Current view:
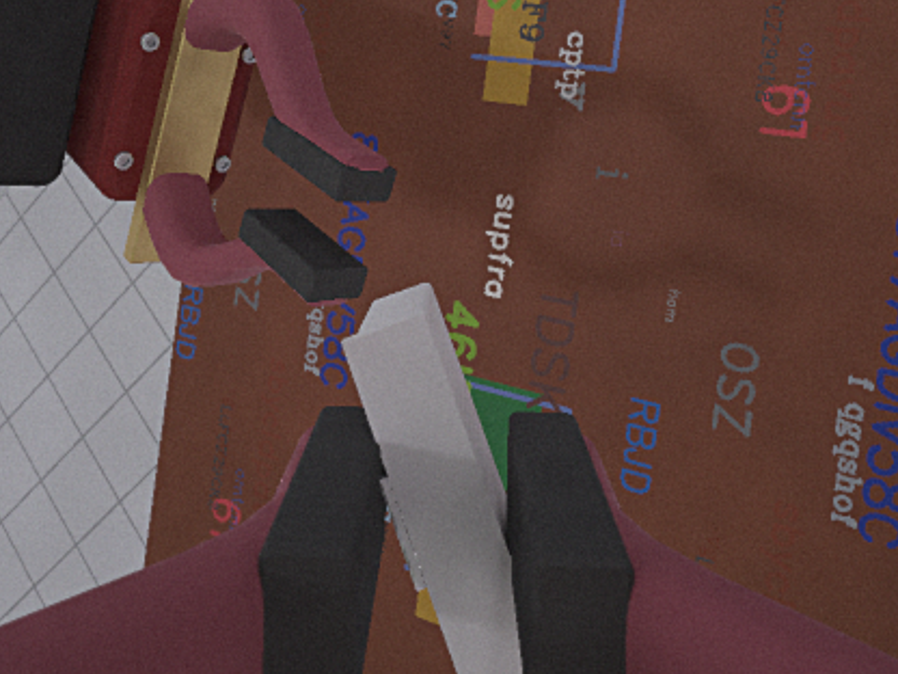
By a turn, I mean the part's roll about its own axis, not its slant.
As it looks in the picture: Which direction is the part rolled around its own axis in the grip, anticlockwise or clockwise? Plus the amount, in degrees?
Anticlockwise, 21 degrees

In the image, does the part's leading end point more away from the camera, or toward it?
Away
